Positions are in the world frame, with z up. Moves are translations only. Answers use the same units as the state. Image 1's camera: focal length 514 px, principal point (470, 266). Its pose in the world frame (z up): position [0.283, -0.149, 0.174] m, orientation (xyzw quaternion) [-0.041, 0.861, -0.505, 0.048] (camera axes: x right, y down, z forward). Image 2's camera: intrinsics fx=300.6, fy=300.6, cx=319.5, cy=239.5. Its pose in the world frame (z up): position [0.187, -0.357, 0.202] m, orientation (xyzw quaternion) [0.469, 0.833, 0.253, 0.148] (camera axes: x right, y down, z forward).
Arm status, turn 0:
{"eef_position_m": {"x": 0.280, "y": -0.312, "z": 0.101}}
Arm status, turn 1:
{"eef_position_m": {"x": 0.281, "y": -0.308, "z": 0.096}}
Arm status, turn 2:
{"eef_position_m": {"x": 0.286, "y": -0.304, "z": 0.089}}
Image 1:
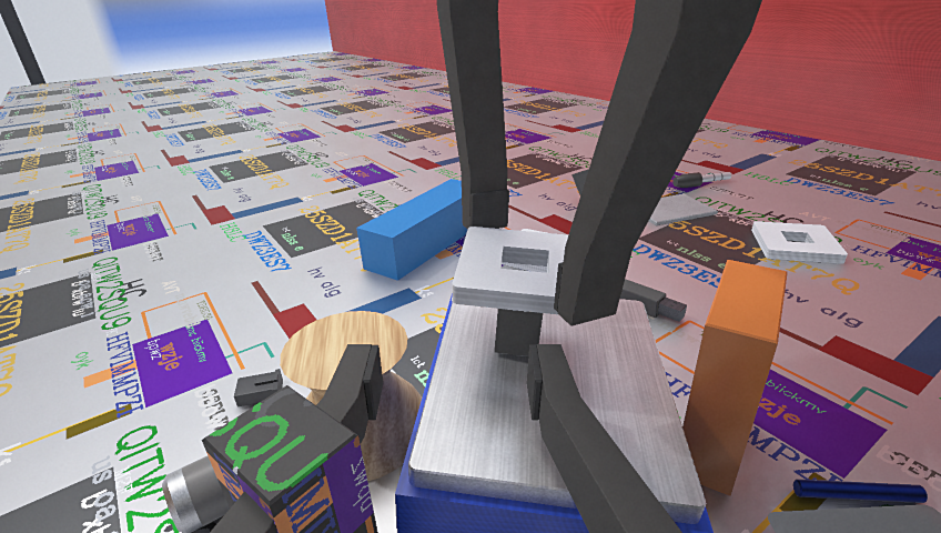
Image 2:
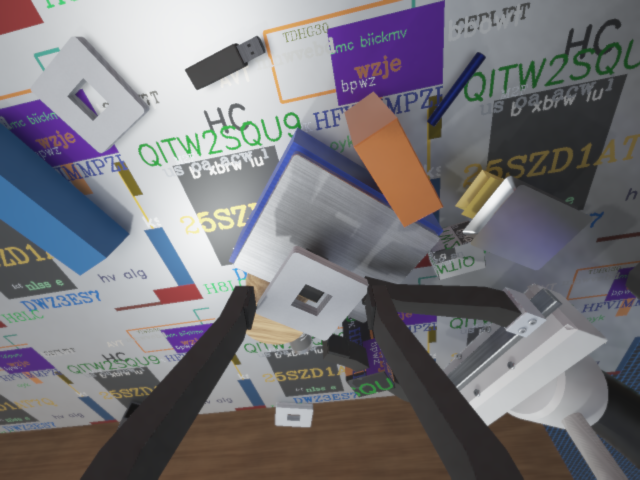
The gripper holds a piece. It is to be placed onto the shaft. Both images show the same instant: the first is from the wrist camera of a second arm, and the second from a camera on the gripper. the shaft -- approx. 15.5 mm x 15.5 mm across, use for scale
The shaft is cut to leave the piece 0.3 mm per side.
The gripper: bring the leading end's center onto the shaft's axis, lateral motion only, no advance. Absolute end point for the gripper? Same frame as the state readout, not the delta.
{"x": 0.286, "y": -0.304, "z": 0.089}
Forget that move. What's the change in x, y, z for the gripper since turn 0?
{"x": 0.006, "y": 0.008, "z": -0.012}
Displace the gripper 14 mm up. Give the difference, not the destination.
{"x": 0.000, "y": 0.000, "z": 0.014}
